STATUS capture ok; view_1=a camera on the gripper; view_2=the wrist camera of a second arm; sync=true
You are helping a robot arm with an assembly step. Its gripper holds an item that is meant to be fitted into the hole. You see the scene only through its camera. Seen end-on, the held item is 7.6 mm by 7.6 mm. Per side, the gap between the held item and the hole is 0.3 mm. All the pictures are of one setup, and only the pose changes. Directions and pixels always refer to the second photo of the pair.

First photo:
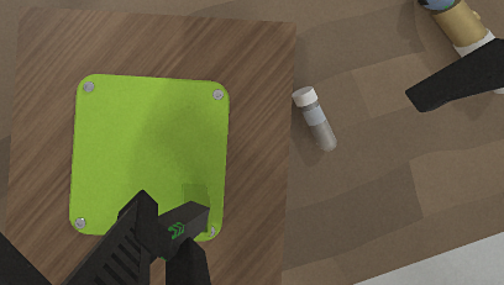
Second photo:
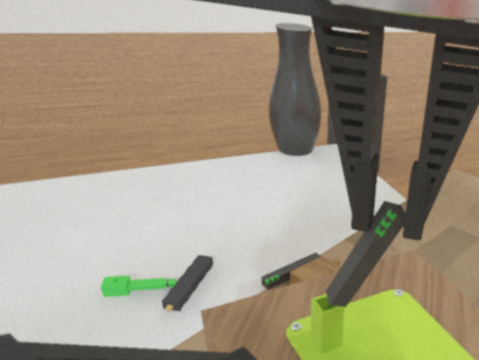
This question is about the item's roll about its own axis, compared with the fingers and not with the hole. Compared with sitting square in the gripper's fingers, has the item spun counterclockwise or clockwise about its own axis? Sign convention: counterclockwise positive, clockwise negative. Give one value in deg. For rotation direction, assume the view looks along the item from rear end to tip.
30
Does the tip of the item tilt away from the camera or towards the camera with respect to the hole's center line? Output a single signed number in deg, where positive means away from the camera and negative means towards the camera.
6
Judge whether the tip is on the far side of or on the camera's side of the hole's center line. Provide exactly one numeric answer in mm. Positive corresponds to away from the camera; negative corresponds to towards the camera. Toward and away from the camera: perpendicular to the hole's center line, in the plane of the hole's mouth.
-3.9

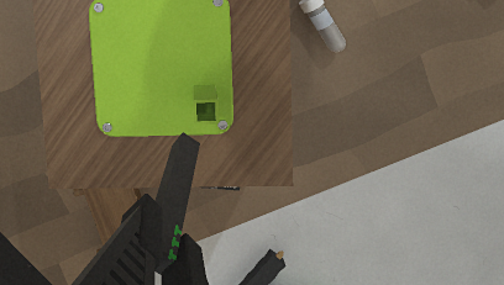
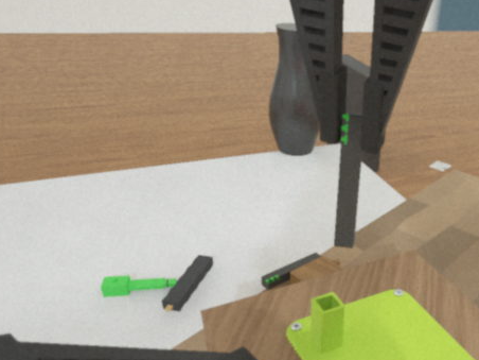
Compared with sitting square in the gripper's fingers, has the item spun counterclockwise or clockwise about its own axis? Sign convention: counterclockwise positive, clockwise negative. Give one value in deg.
11
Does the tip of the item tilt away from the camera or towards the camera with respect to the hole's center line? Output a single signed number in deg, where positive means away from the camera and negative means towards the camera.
-15
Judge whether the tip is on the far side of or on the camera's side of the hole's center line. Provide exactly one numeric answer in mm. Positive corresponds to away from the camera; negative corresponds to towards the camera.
6.8

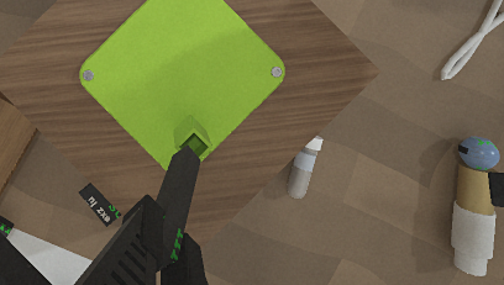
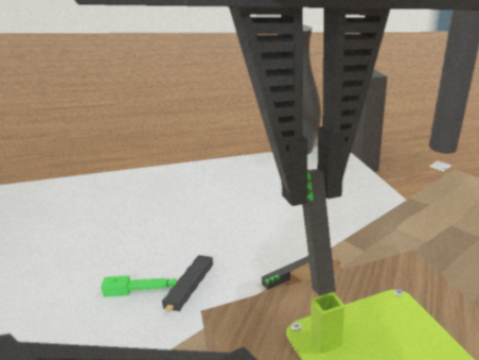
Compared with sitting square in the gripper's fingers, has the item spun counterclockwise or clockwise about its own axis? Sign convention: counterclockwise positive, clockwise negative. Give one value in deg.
-5
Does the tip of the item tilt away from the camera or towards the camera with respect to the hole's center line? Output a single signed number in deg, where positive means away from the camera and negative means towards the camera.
-15
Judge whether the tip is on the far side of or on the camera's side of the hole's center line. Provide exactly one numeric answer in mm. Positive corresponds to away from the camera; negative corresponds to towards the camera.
3.5

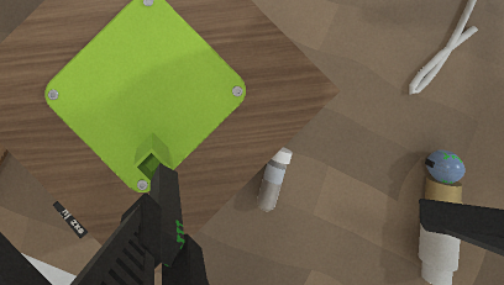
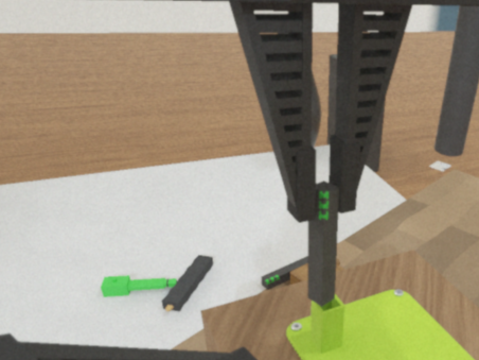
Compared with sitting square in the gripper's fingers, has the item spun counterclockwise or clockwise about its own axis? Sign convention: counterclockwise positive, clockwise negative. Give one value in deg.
19
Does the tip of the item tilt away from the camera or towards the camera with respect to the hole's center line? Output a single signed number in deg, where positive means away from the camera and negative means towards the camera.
0
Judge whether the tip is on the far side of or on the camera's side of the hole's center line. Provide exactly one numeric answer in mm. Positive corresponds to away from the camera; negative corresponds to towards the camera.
-4.3

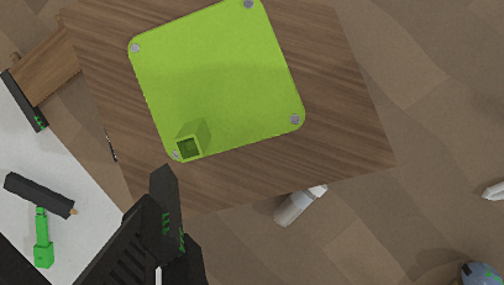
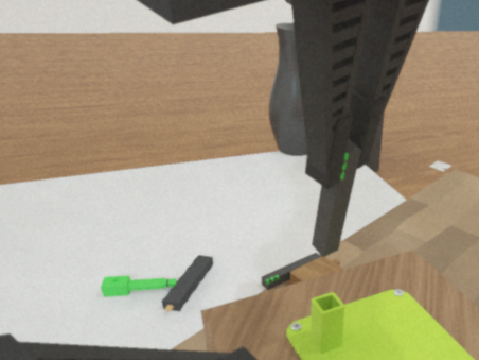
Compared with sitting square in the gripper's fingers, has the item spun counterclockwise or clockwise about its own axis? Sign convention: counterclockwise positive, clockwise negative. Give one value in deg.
-12
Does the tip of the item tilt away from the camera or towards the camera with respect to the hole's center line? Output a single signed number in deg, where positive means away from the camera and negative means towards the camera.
15
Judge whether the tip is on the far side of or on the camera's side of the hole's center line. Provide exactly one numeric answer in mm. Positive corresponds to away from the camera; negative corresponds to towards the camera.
4.0

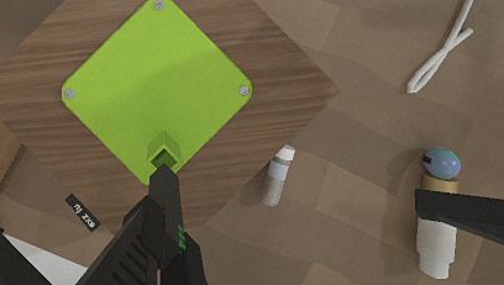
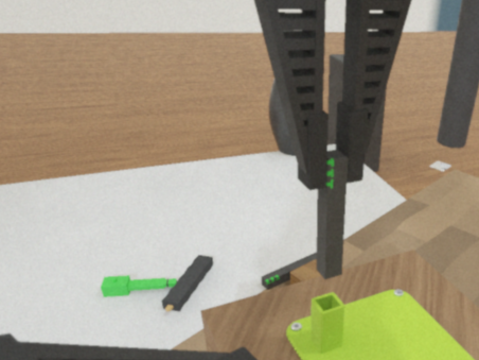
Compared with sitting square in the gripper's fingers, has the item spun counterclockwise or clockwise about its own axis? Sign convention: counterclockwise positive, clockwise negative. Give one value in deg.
0
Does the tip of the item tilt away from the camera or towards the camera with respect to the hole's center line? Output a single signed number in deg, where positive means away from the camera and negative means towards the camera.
0
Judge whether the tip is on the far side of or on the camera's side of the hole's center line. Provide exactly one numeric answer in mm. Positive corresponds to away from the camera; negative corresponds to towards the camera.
0.0
